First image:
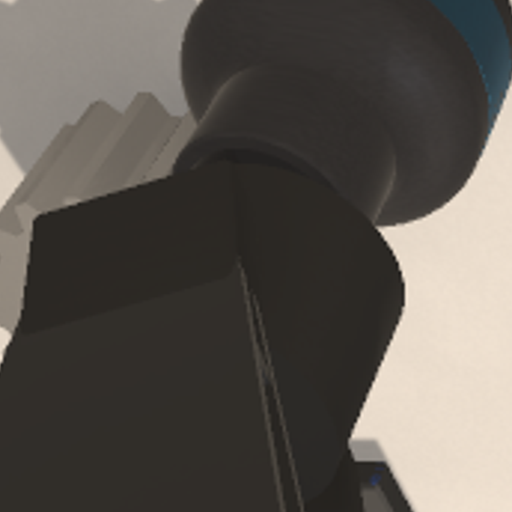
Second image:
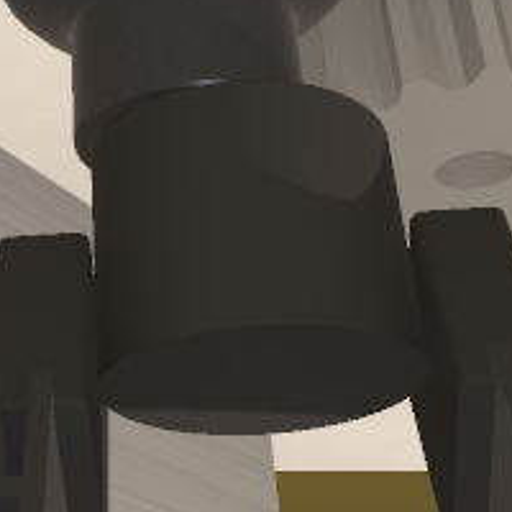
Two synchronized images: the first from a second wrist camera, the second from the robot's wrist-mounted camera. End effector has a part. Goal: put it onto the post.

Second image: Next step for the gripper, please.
Move the part 4.1 mm left and 2.2 mm farther from the camera. Then slide it straight on.
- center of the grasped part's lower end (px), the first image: (284, 261)
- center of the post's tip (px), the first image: (262, 215)
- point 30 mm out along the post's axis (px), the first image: (143, 430)
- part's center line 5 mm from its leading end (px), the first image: (267, 294)
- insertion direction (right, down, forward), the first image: [0.41, -0.50, 0.76]
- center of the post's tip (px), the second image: (191, 143)
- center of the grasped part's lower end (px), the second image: (238, 154)
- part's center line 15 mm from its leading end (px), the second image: (255, 315)
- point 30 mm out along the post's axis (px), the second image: (219, 481)
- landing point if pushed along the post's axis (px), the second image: (235, 128)
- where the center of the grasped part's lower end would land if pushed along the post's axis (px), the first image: (293, 244)

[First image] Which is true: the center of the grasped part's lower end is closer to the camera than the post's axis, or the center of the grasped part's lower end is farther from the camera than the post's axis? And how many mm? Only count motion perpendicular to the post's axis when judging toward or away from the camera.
1.6 mm farther
